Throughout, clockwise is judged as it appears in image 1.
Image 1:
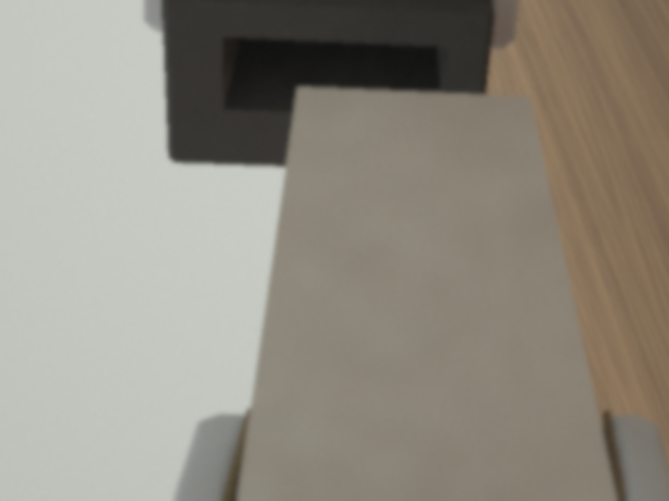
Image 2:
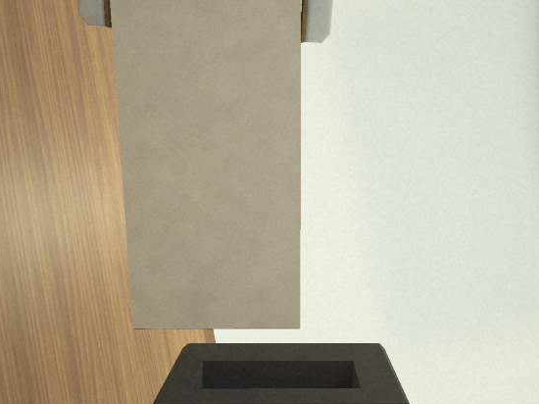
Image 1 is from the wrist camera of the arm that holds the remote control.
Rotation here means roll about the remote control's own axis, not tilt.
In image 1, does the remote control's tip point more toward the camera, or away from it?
Away

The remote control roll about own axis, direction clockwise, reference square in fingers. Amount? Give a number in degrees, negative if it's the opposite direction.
4
